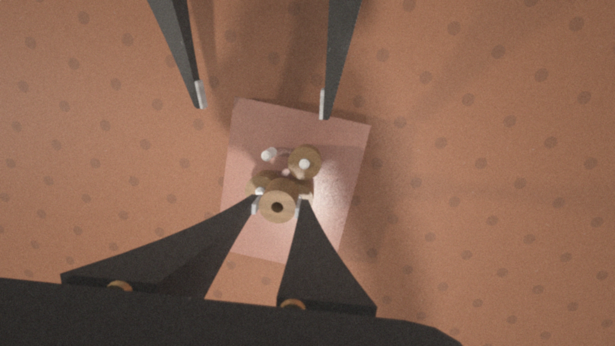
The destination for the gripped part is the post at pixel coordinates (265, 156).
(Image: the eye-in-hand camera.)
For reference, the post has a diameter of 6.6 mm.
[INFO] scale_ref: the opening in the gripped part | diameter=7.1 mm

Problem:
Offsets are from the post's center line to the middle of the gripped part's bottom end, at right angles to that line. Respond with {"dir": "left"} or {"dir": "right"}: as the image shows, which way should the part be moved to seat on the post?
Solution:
{"dir": "left"}
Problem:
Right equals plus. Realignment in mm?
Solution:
-10.5 mm
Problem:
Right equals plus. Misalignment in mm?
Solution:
10.5 mm
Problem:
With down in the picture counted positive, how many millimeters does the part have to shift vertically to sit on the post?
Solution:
-23.6 mm
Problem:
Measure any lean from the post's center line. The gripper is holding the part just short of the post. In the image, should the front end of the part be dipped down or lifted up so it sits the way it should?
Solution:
down
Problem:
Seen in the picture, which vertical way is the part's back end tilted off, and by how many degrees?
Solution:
Down, 8°
